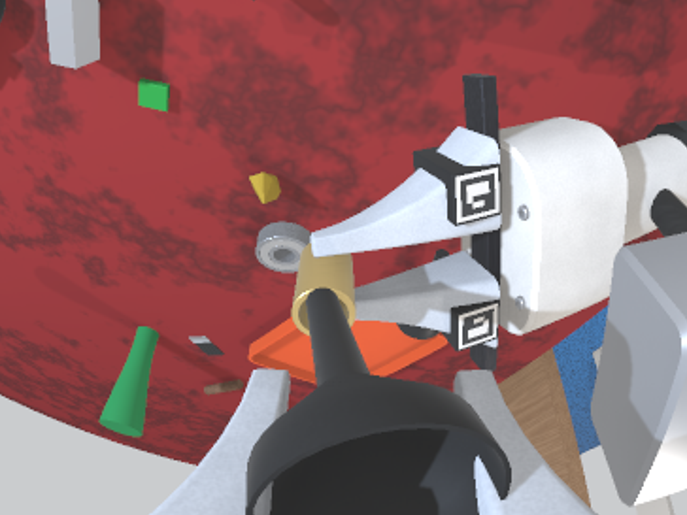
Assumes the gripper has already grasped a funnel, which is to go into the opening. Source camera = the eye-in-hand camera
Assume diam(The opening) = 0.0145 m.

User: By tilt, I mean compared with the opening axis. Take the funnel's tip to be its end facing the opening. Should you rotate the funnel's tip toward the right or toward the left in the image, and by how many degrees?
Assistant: Toward the right, 8°
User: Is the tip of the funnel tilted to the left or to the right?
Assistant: The tip is tilted to the left.
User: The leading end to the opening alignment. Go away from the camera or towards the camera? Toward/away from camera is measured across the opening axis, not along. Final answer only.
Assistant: Away
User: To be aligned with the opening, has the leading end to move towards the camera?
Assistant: No
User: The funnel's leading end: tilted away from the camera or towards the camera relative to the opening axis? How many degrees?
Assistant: Away, 7 degrees
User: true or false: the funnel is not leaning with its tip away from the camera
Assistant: false
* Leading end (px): (322, 301)
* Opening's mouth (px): (323, 315)
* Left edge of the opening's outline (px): (298, 313)
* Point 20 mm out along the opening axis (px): (321, 357)
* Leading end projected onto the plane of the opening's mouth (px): (322, 293)
